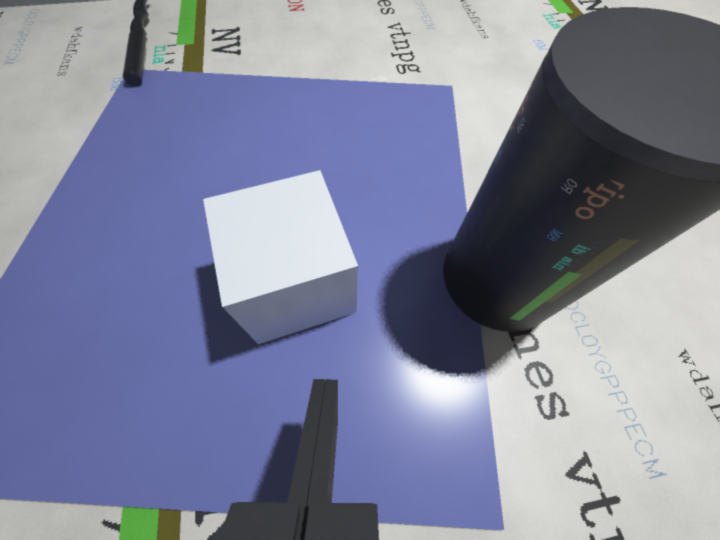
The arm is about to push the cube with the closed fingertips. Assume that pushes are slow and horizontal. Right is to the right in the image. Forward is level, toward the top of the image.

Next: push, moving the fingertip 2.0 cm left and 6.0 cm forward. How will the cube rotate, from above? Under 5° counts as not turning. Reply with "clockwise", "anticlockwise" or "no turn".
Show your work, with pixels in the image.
The push goes from (326, 399) to (287, 255).
In the image, it goes mostly up.
The center of mass is at (287, 261). Projected to the push's height, it's at (281, 243).
The push's line passes through the center of mass.
Pushing up, through the center of mass, slides it with almost no turn.
Answer: no turn

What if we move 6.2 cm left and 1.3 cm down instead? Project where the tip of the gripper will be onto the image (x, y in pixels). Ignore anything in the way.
(171, 402)

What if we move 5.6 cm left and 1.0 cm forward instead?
(179, 369)

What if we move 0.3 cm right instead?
(334, 399)

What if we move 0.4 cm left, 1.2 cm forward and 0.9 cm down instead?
(319, 370)
